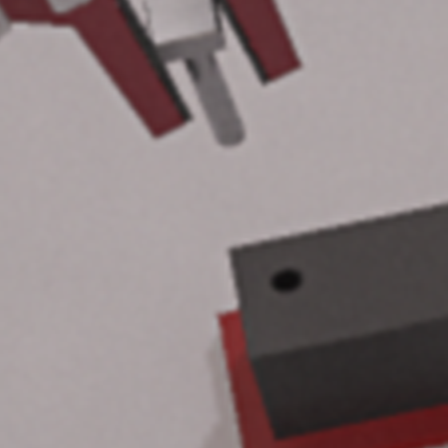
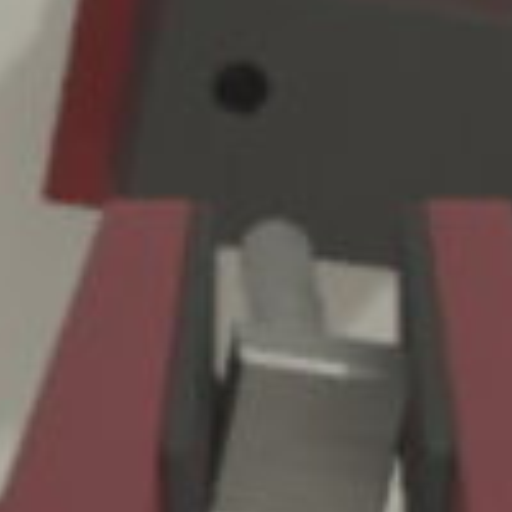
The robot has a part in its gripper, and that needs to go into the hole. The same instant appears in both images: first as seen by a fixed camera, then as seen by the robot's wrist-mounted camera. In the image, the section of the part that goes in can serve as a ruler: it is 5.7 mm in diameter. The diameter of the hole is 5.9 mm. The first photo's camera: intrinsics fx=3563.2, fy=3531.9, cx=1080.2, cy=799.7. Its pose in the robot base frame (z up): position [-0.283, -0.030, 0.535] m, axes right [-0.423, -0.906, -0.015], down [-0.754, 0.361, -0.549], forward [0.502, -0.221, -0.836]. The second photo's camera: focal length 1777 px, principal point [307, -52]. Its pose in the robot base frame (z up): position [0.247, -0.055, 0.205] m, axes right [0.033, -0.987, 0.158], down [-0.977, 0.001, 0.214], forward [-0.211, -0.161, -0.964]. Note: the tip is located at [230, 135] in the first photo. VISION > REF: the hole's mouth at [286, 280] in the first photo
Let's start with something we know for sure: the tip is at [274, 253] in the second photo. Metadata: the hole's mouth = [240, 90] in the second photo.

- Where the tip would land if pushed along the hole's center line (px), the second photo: [219, 102]
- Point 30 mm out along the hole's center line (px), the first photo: [253, 170]
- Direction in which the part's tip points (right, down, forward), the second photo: [-0.09, -0.24, 0.97]
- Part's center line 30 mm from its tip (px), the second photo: [308, 437]
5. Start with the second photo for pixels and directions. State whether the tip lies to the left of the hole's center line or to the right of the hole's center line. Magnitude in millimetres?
Left, 3 mm
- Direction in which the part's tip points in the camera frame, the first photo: [0.07, 0.51, 0.86]
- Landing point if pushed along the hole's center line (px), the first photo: [277, 288]
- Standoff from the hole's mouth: 41 mm
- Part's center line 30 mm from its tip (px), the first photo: [183, 19]
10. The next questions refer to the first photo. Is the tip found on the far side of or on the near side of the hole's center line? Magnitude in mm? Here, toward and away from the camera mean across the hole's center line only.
Near side, 2 mm
